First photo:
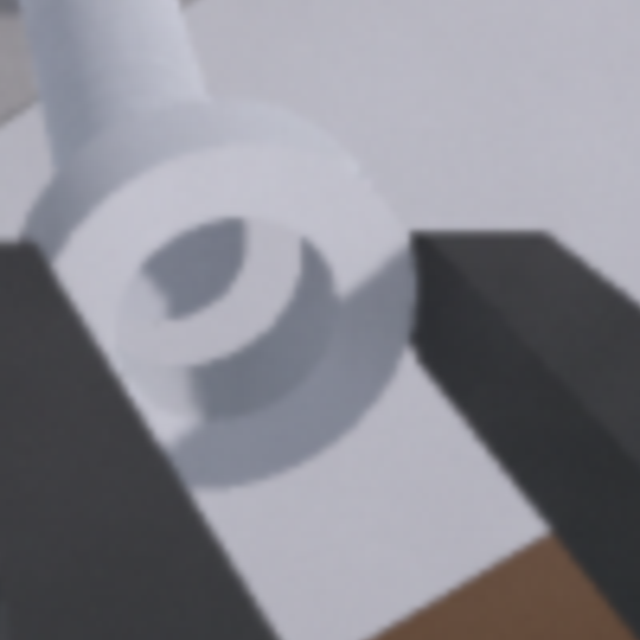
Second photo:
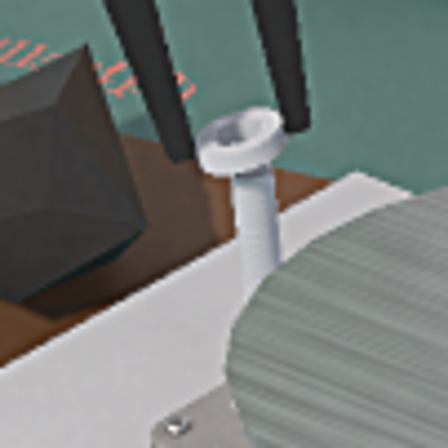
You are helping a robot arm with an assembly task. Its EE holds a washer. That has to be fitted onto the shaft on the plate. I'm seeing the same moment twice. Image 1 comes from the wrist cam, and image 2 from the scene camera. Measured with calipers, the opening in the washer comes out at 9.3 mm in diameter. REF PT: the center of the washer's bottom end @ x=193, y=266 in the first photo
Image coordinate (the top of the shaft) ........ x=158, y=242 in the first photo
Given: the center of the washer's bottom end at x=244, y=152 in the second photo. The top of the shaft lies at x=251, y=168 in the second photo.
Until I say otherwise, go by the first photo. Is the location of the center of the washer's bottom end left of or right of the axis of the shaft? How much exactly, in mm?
Right, 1.2 mm
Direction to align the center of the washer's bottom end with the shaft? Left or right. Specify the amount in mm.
Left, 1.2 mm
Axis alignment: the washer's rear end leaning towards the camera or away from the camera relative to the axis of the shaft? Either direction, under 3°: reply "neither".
Away
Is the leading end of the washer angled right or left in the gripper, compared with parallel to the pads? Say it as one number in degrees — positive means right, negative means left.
-3
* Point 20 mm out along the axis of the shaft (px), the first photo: x=222, y=498
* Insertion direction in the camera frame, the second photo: [0.09, 0.92, 0.38]
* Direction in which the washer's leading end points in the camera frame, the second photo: [0.28, 0.89, 0.36]
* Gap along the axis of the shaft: 3.9 mm
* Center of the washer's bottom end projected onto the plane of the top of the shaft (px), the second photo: x=246, y=172
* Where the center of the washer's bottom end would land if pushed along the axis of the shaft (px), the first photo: x=181, y=222
